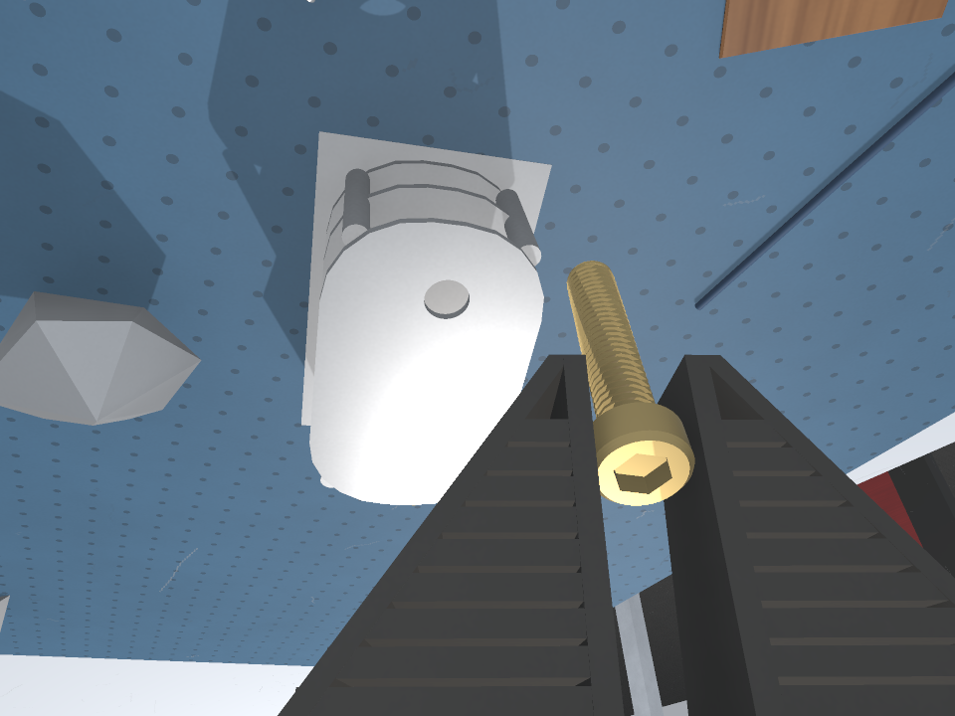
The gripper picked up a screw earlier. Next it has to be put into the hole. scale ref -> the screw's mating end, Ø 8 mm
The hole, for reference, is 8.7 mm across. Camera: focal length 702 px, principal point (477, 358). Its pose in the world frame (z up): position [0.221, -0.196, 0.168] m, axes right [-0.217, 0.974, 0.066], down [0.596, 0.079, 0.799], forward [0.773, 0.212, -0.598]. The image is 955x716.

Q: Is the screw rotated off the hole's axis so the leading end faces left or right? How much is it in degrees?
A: 6.1 degrees right
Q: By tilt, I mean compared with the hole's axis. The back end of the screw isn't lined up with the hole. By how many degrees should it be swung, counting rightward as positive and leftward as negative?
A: +6.1°
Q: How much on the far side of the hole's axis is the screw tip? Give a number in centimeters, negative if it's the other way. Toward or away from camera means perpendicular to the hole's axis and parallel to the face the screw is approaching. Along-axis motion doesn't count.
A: -0.40
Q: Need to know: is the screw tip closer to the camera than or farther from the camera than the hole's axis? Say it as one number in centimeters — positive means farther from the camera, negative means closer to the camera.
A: -0.40
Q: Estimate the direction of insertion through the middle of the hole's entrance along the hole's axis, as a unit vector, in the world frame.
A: [0.28, 0.00, -0.96]
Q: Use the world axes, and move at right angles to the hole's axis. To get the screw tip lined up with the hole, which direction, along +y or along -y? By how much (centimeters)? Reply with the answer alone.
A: 2.05 cm -y
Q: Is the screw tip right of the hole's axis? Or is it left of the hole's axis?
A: right
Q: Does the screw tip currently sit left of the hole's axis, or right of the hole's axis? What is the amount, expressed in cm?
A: 2.52 cm right
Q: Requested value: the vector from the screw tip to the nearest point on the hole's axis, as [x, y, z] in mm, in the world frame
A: [14.6, -20.5, 4.3]
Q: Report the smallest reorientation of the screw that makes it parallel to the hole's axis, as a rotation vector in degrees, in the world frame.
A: [-6, -1, -2]
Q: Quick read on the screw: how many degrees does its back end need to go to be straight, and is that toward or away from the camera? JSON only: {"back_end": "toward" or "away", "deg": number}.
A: {"back_end": "away", "deg": 2.3}
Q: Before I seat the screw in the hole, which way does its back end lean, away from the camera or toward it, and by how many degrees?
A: Toward the camera, by 2.3 degrees.
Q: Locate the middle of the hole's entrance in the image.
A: (446, 299)
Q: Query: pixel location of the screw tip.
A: (589, 280)
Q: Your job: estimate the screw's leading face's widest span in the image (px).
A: 46
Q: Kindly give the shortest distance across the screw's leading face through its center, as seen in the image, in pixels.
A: 39
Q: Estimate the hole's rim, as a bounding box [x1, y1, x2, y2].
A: [424, 280, 469, 319]
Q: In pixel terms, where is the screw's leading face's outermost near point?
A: (585, 260)
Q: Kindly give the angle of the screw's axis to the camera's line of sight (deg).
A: 31.7
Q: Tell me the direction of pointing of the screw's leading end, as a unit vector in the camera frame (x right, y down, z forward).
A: [-0.01, -0.60, 0.80]
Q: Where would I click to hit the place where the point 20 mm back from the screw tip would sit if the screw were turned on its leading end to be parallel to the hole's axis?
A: (624, 350)
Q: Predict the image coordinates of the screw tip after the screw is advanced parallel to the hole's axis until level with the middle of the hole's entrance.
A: (570, 240)
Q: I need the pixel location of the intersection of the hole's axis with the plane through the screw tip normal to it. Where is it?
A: (454, 343)
